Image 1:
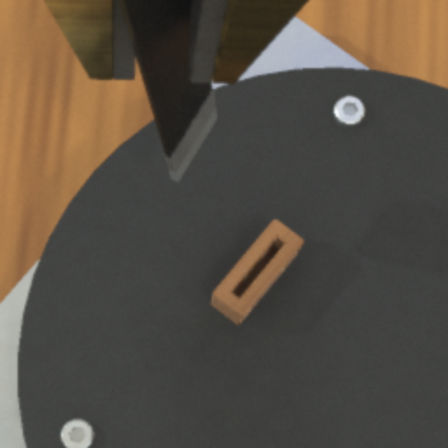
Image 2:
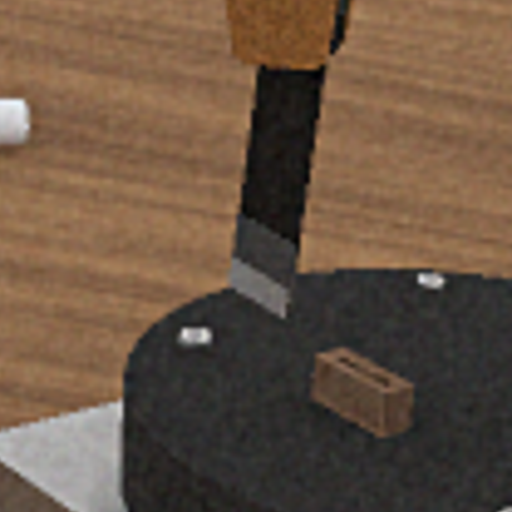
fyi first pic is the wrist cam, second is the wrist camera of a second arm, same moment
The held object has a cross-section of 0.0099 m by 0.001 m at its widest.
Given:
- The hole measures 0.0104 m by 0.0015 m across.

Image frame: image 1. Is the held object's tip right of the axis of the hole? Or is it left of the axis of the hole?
Left
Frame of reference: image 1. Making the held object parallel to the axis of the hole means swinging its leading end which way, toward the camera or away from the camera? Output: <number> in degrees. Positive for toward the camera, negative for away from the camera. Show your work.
Leading end at (194, 148)
30 mm back along its center line: (174, 49)
If it were straight, that would be at (206, 25)
The difference has a component of 28.2 px toward the camera
At about 9.36 px/mm, that's 28.2 / 9.36 = 3.0 mm
Its top leans asin(3.0 / 30) = 6° that way, so its leading end points away from the camera
Final answer: 6
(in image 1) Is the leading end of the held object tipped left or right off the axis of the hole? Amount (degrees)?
Right, 5°
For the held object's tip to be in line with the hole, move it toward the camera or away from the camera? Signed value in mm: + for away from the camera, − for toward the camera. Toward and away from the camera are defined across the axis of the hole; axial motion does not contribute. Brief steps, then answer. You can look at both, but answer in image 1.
Image 1: leading end at (194, 148), hole at (258, 266)
Image 2: leading end at (258, 300), hole at (364, 370)
Let g be the gap along the axis, d the offset away from image 1's camera, and s the offset to the right in image 1
s ≈ -12.0 mm
In image 1 it looks 11.4 mm out along the axis: 0.29 g + 0.94 d + 0.16 s = 11.4
In image 2 it looks 7.2 mm out along the axis: 0.92 g + 0.13 d + 0.37 s = 7.2
Solving: g = 11.1 mm, d = 10.7 mm
Final answer: -10.7
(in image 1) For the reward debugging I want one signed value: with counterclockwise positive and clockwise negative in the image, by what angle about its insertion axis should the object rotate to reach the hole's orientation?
-8°
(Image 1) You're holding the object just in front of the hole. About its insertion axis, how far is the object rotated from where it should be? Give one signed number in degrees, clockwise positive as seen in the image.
-8°
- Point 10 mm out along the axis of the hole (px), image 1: (267, 245)
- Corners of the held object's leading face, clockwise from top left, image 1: (210, 115), (217, 118), (178, 182), (171, 178)
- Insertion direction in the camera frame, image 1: [0.03, 0.19, 0.98]
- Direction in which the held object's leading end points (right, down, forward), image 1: [0.13, 0.11, 0.99]
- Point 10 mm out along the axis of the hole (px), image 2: (371, 298)
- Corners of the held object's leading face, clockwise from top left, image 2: (228, 284), (233, 282), (290, 316), (284, 318)
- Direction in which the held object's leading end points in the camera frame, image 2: [-0.16, 0.80, 0.58]
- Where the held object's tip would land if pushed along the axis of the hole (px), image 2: (252, 382)
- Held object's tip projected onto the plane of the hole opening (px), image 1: (191, 180)
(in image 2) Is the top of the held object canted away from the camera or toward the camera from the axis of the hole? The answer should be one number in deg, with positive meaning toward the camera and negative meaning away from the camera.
7
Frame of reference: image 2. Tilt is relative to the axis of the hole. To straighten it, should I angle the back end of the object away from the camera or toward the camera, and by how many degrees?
Away from the camera, 7 degrees
